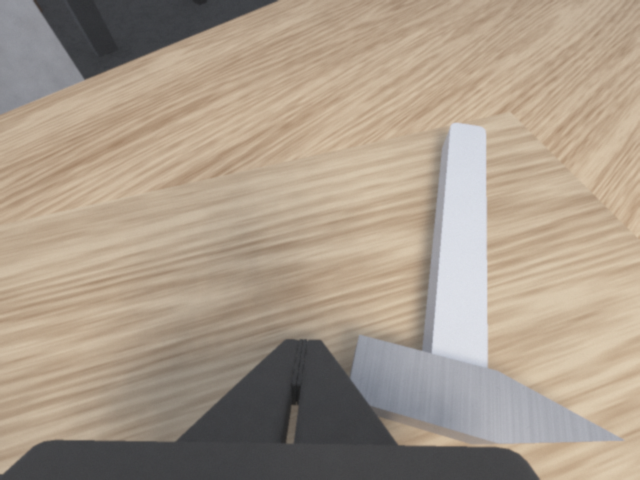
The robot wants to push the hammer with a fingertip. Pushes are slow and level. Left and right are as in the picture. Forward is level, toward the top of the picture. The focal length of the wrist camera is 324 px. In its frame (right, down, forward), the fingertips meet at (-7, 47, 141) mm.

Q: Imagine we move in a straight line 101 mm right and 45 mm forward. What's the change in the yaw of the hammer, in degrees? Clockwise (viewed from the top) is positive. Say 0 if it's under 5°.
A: 44

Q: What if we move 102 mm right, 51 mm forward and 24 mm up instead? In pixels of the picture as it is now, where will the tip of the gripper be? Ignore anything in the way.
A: (528, 218)

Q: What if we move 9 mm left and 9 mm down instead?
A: (284, 352)

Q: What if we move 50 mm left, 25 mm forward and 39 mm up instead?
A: (167, 252)

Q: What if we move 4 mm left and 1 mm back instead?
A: (293, 348)

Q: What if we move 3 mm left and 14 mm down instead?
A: (297, 354)
